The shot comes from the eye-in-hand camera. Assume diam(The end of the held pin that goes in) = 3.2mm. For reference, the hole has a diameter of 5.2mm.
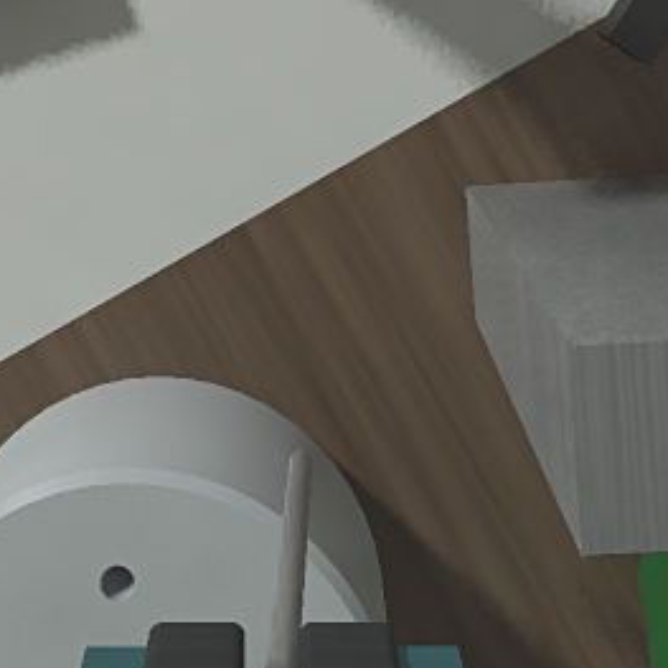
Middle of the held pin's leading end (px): [302, 448]
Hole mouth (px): [117, 583]
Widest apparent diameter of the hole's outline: 36 px
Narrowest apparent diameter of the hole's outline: 35 px
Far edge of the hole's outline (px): [114, 601]
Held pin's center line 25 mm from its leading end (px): [294, 531]
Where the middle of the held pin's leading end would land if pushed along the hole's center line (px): [302, 440]
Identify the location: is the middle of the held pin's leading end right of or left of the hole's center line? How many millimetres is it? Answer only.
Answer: 23.3 mm right
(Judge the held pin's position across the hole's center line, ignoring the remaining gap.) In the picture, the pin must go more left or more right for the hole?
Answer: More left
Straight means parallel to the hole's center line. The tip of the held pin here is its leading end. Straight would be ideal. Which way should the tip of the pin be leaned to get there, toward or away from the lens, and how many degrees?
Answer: Toward the lens, 3°
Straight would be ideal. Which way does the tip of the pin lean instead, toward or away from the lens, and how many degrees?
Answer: Away from the lens, 3°
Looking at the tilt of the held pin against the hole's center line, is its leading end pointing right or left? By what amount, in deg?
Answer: 3 degrees right
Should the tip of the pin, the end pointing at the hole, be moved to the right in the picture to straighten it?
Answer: No
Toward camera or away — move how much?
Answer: 25.1 mm away from the camera.
